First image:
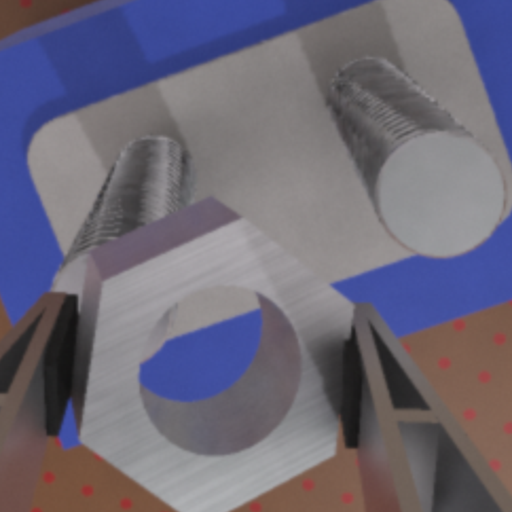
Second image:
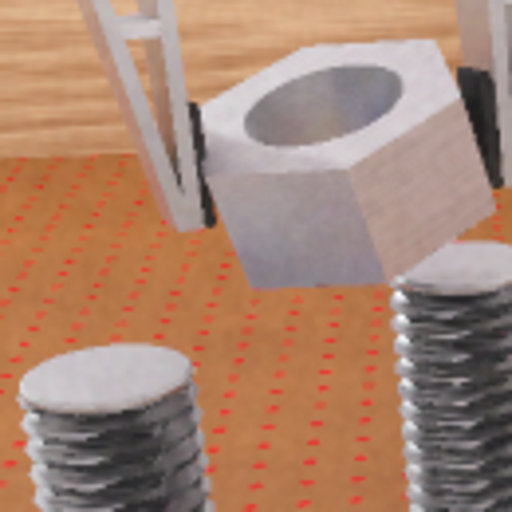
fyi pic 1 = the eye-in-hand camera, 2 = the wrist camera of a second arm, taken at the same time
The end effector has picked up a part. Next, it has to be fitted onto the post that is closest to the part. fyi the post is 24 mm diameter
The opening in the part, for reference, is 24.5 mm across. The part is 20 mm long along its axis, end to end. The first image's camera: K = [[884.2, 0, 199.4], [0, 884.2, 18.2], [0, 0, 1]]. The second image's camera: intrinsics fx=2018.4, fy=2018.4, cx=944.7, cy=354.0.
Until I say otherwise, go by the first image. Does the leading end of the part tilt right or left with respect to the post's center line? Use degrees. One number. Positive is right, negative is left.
-13
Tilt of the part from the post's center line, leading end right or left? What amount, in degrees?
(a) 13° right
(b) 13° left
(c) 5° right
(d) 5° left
b
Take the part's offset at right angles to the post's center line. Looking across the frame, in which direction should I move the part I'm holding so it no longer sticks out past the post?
To the left.
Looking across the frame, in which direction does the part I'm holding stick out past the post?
To the right.
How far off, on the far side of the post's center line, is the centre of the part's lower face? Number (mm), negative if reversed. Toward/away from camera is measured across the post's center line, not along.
-6
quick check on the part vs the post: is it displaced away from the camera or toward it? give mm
toward the camera, 6 mm
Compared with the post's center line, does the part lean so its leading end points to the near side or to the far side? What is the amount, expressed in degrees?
12° to the far side
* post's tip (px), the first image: [110, 311]
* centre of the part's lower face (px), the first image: [192, 327]
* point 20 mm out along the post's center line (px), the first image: [91, 366]
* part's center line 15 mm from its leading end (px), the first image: [213, 357]
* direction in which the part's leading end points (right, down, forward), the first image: [-0.22, 0.04, 0.97]
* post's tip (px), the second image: [460, 262]
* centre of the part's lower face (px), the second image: [365, 216]
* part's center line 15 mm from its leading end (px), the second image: [335, 135]
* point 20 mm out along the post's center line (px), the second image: [452, 144]
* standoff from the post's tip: 11 mm
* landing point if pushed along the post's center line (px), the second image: [371, 281]
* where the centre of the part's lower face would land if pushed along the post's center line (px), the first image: [195, 300]
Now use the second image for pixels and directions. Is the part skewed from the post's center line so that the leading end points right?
yes
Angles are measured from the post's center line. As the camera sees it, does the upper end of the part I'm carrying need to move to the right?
Yes
